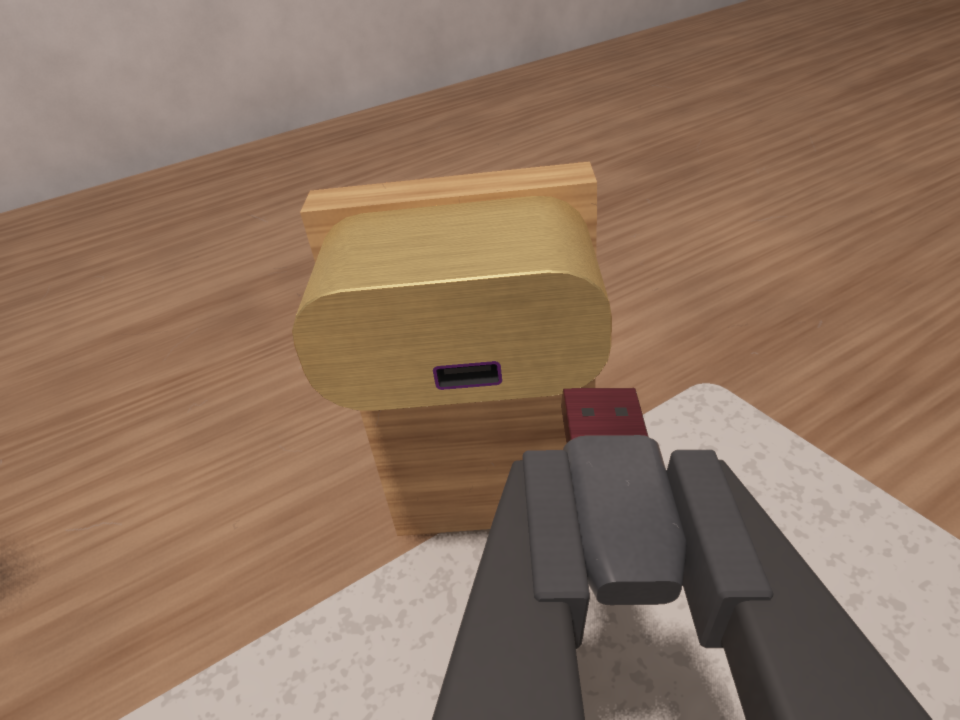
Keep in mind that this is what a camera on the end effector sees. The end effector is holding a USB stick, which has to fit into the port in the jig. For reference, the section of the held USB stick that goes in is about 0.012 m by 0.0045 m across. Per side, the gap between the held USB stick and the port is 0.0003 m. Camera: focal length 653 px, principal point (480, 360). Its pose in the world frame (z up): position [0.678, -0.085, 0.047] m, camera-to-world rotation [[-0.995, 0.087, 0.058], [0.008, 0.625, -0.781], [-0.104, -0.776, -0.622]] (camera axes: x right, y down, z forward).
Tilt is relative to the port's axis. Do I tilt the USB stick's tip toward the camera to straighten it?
No.
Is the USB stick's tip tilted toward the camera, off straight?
Yes.
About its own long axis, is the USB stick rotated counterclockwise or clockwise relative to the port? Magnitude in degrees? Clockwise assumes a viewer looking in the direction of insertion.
Clockwise, 6°
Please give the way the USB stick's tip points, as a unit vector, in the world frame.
[0.00, -1.00, 0.05]
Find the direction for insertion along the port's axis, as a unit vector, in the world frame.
[0.00, -1.00, 0.00]
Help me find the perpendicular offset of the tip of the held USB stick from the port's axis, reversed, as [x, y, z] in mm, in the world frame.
[23.2, 0.0, -11.1]
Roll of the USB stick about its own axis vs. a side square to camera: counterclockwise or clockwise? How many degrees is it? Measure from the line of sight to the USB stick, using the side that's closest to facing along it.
Clockwise, 15°
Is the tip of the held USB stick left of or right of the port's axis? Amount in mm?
Right, 23.4 mm
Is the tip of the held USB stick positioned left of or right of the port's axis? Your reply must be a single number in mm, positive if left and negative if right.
-23.4
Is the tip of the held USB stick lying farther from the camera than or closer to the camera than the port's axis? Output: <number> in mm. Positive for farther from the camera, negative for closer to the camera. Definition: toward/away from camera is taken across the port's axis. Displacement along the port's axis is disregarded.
-10.9
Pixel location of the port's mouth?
(467, 375)
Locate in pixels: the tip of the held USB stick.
(597, 396)
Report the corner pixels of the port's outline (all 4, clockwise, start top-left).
(435, 368), (496, 363), (499, 382), (439, 387)
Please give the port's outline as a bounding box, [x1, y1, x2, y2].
[435, 363, 499, 387]
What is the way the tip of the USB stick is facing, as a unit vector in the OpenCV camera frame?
[-0.01, -0.66, 0.75]
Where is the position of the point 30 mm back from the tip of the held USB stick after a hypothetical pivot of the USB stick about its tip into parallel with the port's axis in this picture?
(631, 549)
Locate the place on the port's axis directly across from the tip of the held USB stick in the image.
(467, 453)
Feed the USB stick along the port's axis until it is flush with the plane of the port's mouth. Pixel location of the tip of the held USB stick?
(580, 321)
